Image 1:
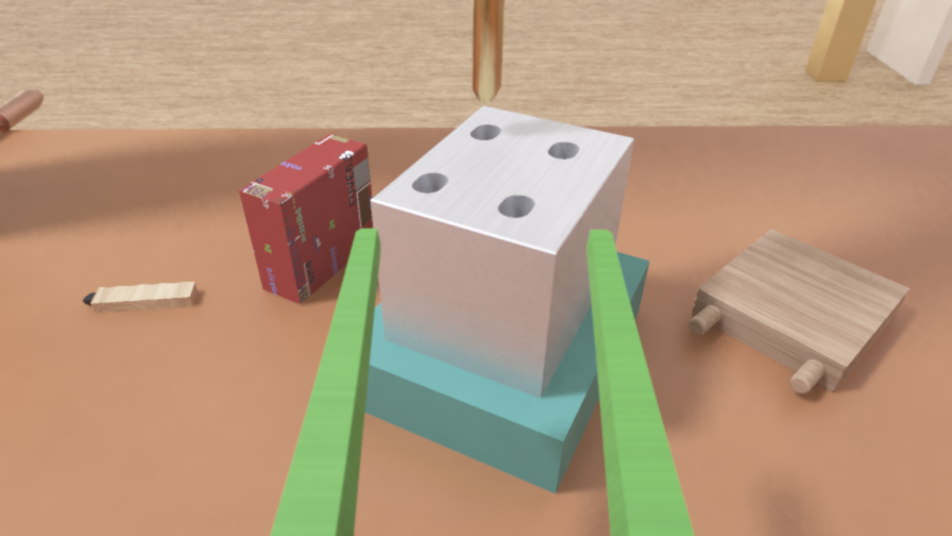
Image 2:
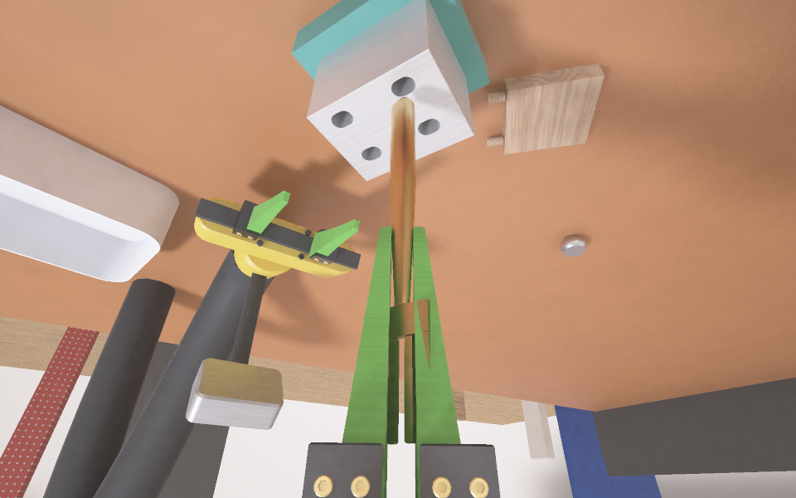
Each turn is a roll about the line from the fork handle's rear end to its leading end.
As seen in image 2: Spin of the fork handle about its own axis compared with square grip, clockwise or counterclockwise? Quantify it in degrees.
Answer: 30.5 deg counterclockwise
